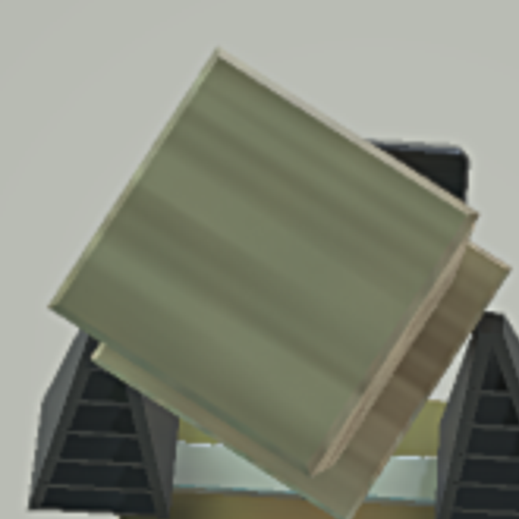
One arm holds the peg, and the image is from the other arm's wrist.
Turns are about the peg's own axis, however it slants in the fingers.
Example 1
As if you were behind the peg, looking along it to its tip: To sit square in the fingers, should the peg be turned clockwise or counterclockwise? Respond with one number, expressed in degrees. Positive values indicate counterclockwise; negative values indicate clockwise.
-29.3
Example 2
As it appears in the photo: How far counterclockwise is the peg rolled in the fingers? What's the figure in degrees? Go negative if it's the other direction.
-29.3
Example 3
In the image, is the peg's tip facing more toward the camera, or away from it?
Toward
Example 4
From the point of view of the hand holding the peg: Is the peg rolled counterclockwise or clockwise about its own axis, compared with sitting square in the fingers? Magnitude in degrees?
29.3 degrees counterclockwise
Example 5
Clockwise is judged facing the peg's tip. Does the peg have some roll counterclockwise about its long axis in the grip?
No
